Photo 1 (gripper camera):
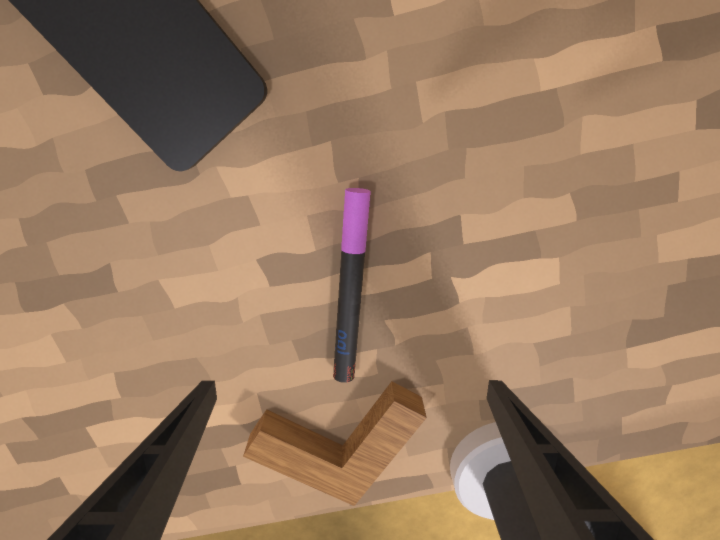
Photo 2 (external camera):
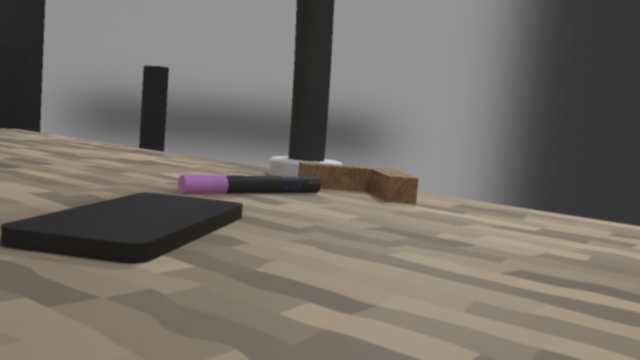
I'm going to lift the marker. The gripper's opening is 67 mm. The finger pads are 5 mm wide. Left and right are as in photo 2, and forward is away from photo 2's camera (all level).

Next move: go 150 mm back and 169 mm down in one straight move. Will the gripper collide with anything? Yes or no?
No
